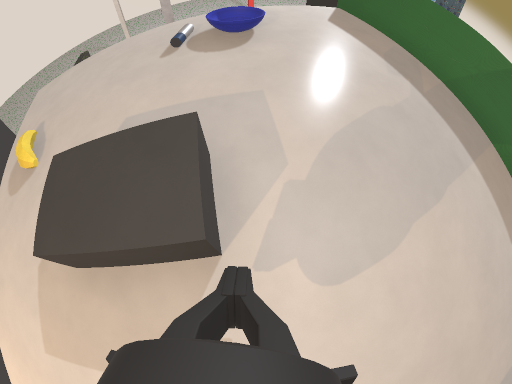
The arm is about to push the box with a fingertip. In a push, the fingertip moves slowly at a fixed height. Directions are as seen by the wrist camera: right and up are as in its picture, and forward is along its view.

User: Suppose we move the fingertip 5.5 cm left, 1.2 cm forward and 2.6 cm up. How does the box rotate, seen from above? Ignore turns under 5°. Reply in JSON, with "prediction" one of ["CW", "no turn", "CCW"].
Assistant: {"prediction": "CCW"}
